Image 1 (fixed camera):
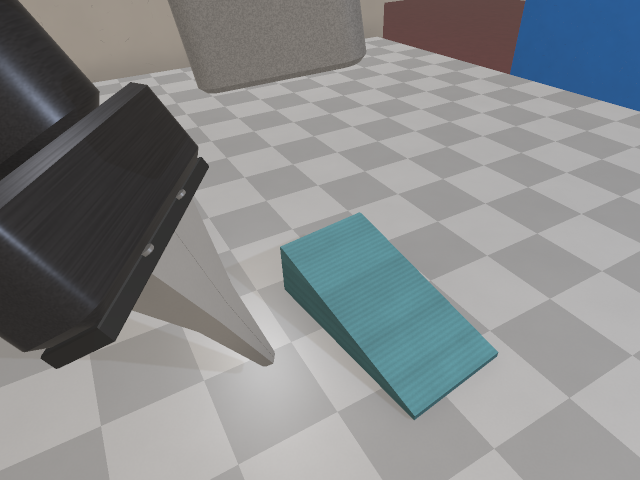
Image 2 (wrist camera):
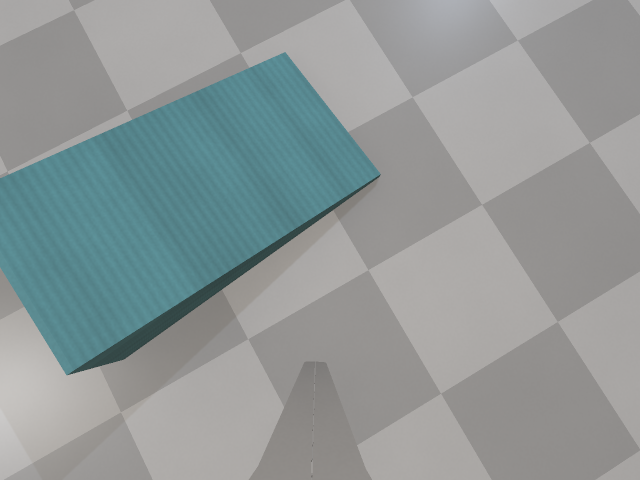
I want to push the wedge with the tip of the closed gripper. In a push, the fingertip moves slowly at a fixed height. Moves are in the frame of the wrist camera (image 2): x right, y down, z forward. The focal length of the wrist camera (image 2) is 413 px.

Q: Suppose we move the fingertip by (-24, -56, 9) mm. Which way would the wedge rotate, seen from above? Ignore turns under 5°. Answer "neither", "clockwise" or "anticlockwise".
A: anticlockwise
